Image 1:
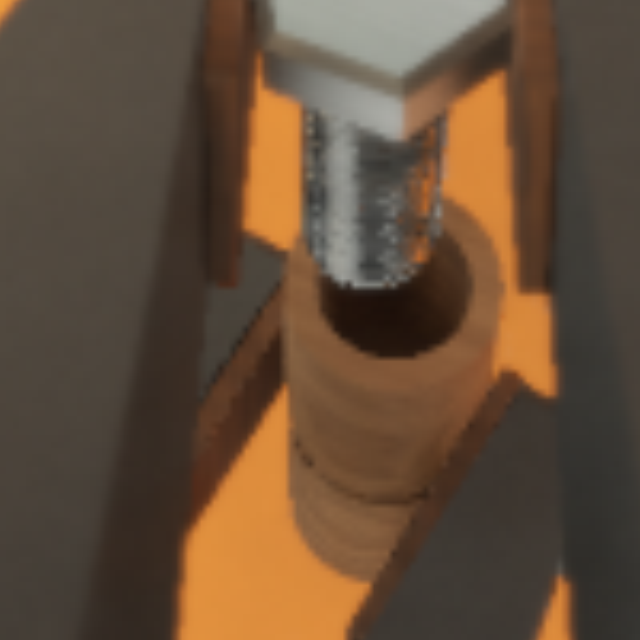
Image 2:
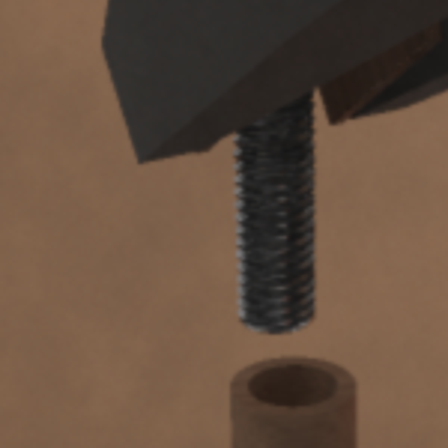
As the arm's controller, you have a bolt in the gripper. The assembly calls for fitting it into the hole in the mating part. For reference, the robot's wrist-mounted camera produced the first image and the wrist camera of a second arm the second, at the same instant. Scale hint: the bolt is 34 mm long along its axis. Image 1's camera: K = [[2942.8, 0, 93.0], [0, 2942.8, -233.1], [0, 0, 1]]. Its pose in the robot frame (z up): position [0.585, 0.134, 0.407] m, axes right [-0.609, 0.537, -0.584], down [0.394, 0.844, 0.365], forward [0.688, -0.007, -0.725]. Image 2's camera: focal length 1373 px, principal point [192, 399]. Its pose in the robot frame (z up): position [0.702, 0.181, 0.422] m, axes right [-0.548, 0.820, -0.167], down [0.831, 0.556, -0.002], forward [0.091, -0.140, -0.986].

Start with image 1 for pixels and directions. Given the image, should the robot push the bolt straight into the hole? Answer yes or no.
No. Move the bolt 2 mm right. Then push it straight in.
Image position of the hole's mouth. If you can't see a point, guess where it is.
[393, 283]
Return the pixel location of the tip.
[369, 227]
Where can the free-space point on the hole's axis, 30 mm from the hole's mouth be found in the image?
[406, 71]
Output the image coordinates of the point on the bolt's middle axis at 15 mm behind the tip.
[374, 121]
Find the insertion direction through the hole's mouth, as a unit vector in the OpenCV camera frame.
[0.07, 0.51, 0.86]
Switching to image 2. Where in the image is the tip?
[276, 318]
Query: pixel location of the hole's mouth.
[293, 385]
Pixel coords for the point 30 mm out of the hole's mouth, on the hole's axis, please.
[290, 99]
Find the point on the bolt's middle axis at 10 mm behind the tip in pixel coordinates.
[275, 224]
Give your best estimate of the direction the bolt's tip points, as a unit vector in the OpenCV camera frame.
[0.04, 0.88, 0.47]
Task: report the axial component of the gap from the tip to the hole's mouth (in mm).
8
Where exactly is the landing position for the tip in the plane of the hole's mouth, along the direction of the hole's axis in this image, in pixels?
[278, 387]
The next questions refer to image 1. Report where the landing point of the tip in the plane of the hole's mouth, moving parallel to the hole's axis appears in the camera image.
[367, 276]
